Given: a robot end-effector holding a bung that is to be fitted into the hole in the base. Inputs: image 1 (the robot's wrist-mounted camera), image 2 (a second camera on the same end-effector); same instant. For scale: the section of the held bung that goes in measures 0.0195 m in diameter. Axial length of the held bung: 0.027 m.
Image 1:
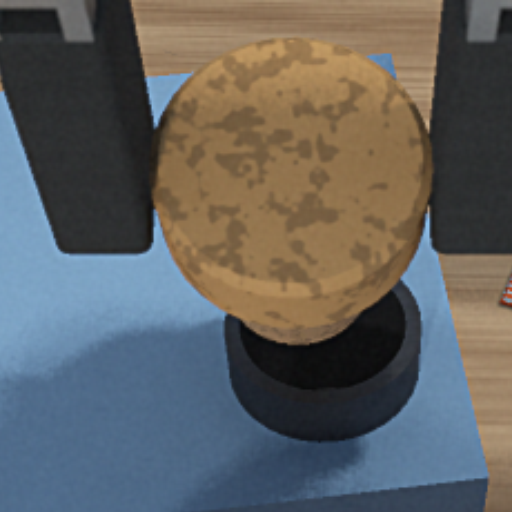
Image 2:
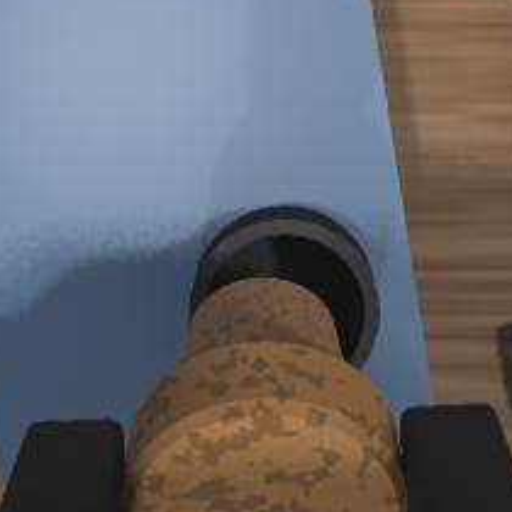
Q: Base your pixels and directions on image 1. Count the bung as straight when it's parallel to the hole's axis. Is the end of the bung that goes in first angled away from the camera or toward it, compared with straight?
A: away

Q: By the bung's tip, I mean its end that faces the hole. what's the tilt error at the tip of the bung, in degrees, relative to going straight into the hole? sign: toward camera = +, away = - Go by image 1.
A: -18.9°

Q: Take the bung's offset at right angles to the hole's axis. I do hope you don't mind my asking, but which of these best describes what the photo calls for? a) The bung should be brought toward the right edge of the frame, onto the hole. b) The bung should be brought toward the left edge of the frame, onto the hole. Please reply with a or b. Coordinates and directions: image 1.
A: a

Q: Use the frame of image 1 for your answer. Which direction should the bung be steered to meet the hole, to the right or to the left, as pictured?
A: It should be steered to the right.
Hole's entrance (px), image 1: (322, 324)
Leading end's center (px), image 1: (298, 273)
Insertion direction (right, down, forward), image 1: [0.02, 0.52, 0.86]
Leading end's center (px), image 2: (262, 339)
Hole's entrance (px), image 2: (284, 313)
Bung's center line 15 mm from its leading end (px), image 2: (263, 432)
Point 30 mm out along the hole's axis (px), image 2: (285, 411)
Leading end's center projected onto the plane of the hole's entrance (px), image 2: (263, 314)
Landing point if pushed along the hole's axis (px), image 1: (300, 324)

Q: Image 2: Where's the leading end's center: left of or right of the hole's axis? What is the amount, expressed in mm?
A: 3 mm left
